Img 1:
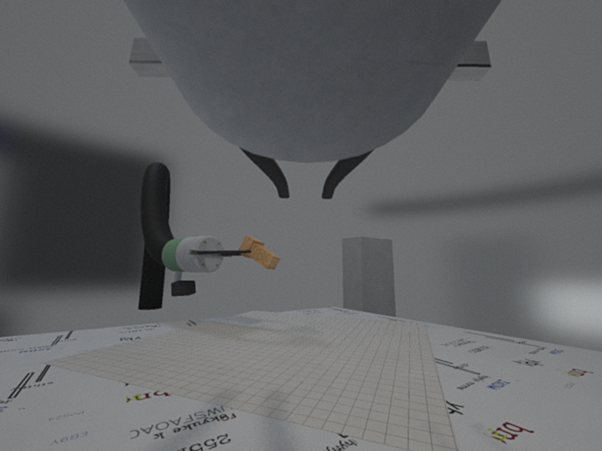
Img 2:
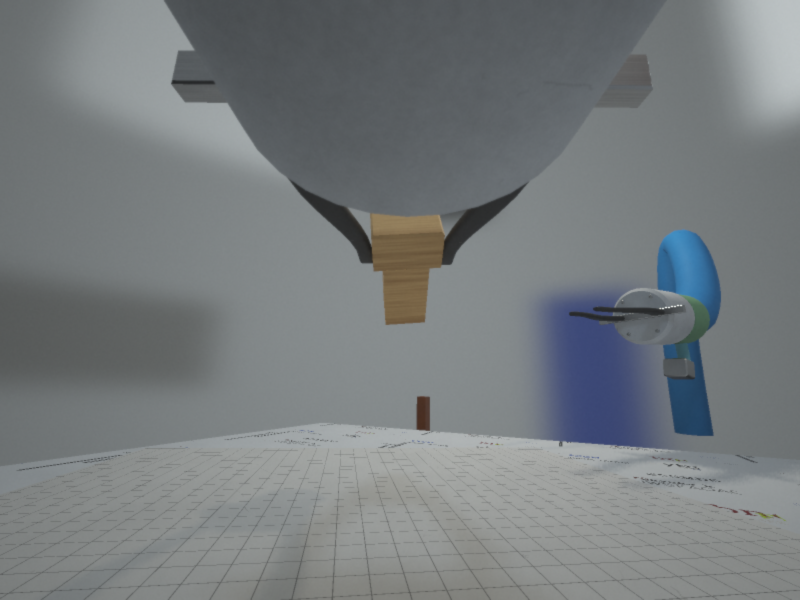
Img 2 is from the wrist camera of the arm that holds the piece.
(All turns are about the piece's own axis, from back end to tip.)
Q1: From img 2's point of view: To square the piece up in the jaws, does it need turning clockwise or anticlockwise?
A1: clockwise
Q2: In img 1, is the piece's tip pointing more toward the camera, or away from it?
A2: toward
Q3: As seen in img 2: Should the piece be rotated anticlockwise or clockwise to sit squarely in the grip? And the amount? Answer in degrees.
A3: clockwise, 6°
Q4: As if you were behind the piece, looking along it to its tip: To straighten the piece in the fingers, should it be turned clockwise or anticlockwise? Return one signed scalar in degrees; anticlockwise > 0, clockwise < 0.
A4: -6
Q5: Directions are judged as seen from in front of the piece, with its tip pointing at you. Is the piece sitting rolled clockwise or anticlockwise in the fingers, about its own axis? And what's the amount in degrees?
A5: clockwise, 6°
